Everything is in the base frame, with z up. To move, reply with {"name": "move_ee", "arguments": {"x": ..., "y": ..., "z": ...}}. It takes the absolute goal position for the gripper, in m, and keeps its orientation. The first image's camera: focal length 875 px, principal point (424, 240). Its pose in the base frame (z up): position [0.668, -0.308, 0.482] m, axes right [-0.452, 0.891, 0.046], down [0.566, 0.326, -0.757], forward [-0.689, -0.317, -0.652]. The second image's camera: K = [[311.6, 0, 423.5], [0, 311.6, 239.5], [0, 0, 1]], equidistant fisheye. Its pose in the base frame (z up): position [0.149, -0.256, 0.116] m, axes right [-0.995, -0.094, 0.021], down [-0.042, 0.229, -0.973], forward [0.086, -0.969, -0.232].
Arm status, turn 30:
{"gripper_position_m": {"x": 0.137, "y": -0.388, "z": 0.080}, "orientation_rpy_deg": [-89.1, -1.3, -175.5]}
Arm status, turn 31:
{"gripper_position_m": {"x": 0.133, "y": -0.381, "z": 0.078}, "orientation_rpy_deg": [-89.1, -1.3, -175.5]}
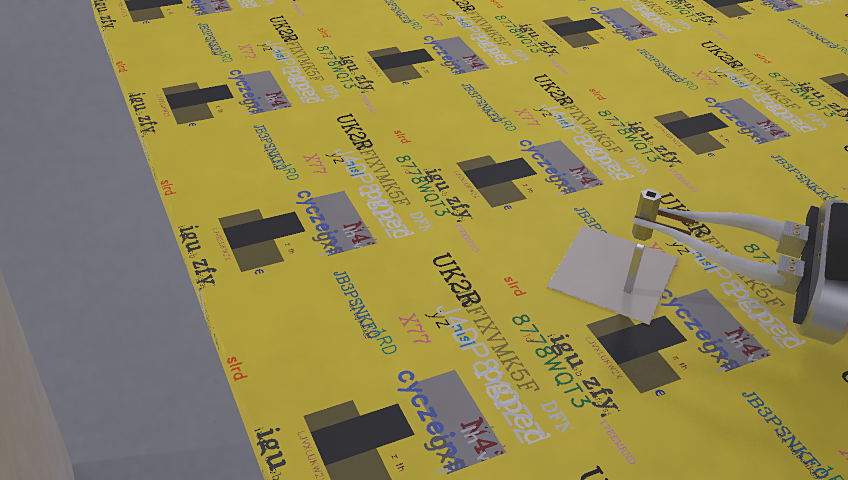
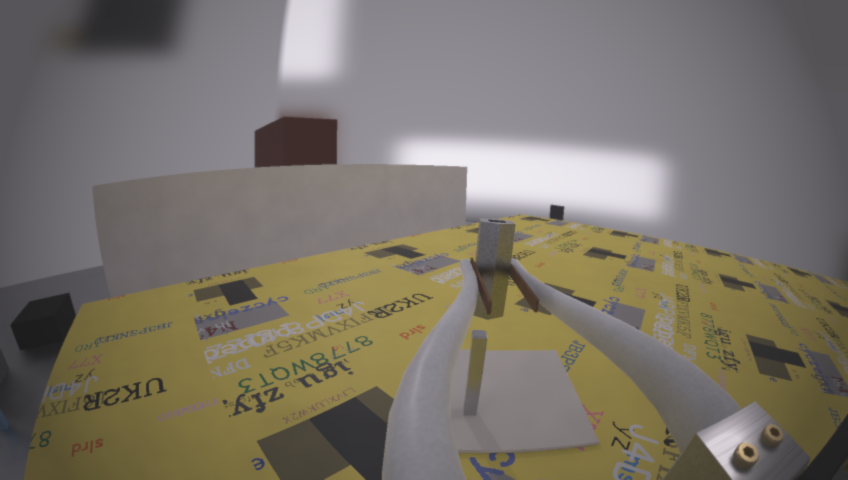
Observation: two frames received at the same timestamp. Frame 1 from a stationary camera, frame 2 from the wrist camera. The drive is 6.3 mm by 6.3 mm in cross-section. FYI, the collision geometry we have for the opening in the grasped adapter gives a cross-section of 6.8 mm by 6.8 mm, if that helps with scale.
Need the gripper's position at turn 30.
{"x": 0.137, "y": -0.388, "z": 0.080}

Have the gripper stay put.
{"name": "move_ee", "arguments": {"x": 0.133, "y": -0.381, "z": 0.078}}
